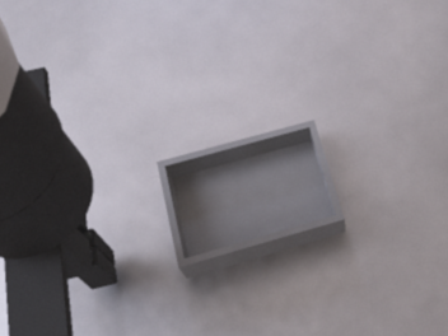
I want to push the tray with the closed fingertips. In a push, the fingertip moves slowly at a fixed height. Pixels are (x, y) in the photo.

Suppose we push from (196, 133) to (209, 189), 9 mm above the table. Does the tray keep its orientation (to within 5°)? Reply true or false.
false
